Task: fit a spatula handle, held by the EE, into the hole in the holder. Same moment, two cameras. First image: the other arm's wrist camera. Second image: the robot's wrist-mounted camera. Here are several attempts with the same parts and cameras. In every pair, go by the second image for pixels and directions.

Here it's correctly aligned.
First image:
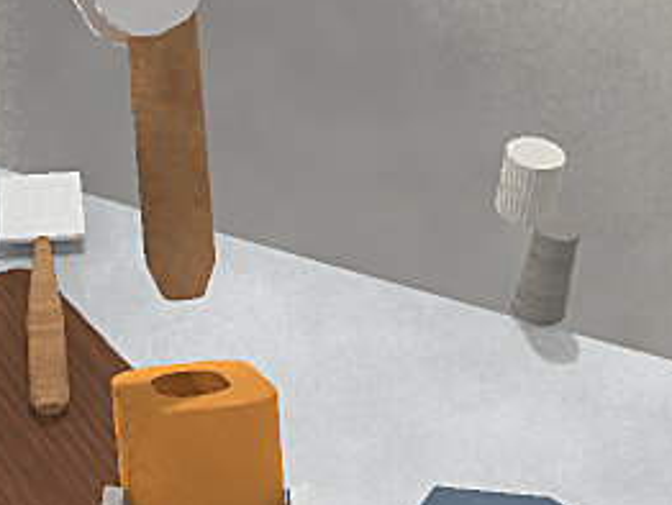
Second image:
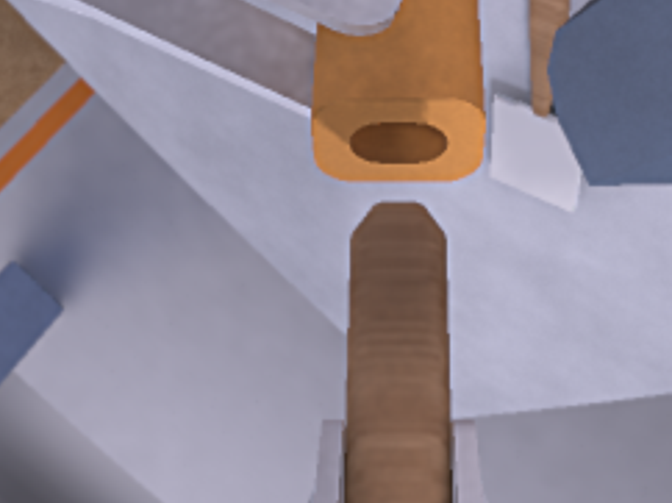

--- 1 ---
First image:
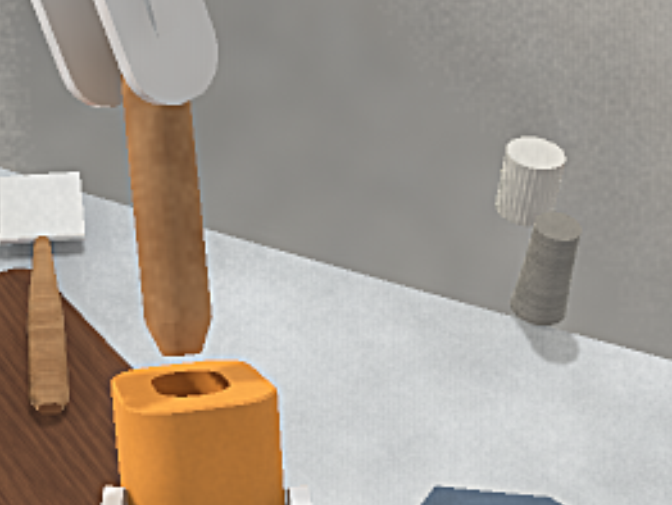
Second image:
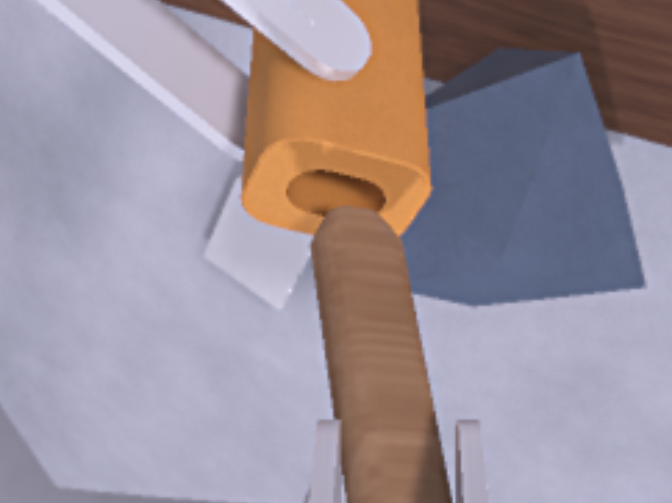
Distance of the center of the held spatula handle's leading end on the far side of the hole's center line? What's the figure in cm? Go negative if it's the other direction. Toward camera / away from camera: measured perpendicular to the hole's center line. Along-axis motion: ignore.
0.04

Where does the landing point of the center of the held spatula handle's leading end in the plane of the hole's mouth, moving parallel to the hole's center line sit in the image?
(351, 198)

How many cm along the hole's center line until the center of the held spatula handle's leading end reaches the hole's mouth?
0.32 cm

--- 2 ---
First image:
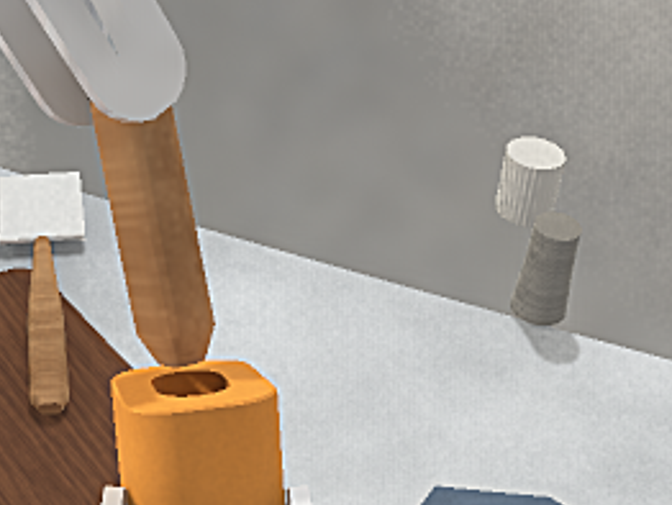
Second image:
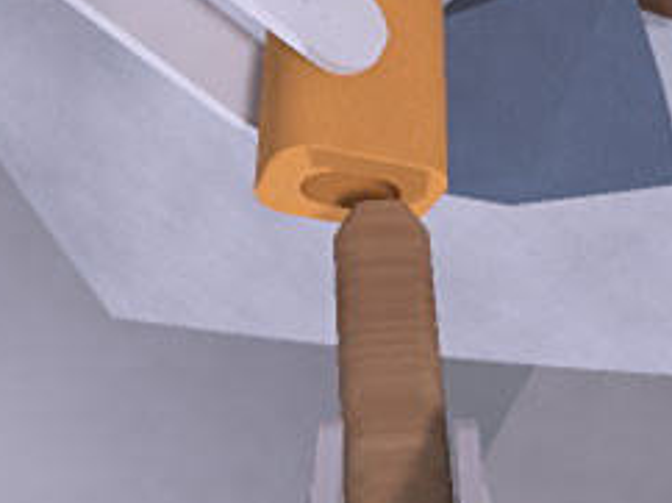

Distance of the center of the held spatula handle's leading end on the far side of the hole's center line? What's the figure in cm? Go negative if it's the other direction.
0.11

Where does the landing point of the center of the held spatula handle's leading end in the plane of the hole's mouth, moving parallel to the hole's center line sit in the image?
(379, 196)

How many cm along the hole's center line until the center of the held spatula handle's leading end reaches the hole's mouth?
0.19 cm

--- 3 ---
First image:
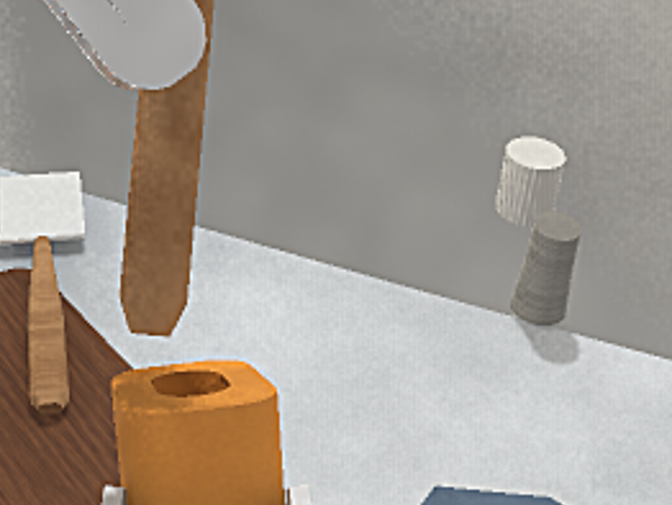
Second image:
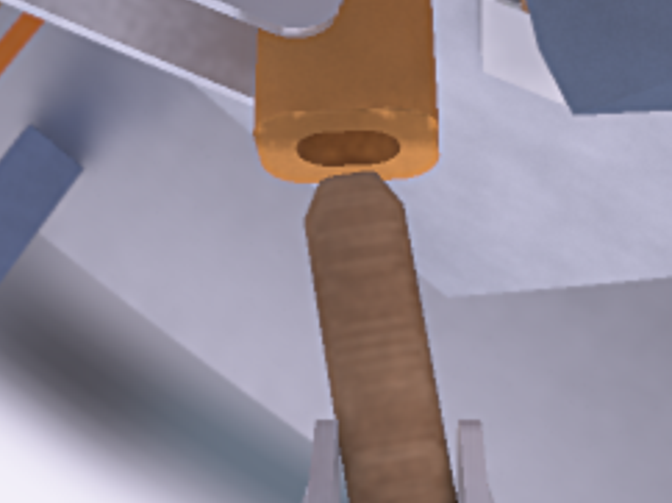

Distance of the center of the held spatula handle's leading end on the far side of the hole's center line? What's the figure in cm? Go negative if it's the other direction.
-0.41

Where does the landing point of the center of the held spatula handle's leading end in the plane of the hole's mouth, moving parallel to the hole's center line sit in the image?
(347, 131)

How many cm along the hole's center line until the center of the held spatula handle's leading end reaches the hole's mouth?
0.62 cm
